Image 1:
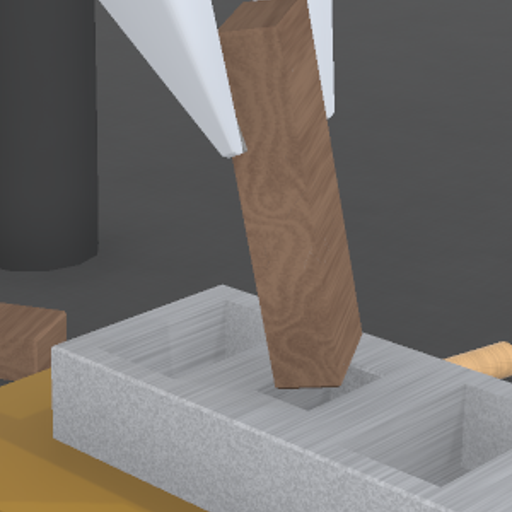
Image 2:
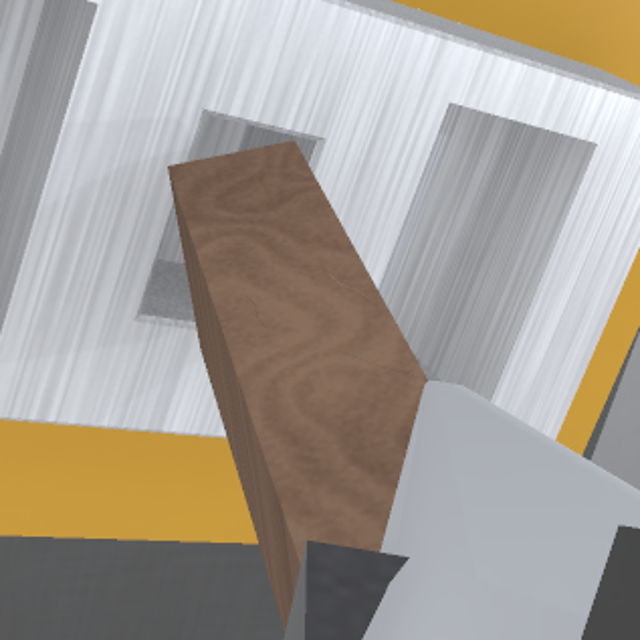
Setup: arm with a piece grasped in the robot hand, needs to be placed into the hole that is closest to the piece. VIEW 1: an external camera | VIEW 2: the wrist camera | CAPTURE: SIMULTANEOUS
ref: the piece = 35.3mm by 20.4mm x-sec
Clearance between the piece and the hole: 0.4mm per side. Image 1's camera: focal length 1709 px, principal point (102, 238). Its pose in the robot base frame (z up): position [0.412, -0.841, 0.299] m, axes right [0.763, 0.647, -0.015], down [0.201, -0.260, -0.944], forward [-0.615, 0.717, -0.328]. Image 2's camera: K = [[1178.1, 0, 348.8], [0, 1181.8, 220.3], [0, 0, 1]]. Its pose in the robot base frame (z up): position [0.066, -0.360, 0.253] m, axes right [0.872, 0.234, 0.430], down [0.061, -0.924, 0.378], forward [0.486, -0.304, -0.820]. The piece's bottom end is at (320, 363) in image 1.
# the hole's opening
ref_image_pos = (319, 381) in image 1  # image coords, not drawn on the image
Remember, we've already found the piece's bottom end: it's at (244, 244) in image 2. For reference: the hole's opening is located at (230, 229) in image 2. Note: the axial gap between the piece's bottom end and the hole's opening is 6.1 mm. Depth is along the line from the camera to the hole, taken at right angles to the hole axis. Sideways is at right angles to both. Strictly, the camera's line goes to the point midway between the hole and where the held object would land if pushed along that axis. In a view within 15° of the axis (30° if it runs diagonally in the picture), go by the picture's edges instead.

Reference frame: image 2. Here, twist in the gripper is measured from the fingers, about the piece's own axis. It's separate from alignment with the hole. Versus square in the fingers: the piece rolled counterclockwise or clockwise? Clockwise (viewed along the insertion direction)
Counterclockwise

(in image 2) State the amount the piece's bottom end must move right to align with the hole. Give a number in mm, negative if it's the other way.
0.0

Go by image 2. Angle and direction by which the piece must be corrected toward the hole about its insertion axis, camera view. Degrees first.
28° clockwise

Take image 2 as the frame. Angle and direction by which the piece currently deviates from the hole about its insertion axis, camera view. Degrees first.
28° counterclockwise

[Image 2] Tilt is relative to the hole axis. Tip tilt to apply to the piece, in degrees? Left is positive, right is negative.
+11°

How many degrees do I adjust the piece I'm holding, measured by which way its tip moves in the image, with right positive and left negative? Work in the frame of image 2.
-11°

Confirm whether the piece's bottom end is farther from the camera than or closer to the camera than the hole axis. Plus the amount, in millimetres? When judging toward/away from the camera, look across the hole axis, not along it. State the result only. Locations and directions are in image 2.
Farther, 0.1 mm
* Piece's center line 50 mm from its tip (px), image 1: (294, 214)
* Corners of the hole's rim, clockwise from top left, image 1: (255, 388), (330, 355), (383, 374), (307, 409)
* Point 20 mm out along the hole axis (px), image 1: (321, 321)
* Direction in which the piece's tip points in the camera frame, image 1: [0.20, 0.92, 0.34]
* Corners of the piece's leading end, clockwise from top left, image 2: (175, 167), (286, 145), (306, 312), (204, 336)
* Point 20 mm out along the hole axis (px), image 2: (275, 279)
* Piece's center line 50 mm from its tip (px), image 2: (322, 438)
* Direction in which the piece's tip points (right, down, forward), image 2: [-0.28, -0.49, 0.83]
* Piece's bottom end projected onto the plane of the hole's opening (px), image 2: (231, 229)
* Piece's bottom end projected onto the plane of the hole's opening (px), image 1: (319, 381)

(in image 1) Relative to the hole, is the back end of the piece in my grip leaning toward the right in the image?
No

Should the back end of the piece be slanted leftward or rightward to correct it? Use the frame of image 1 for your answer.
It should be slanted rightward.
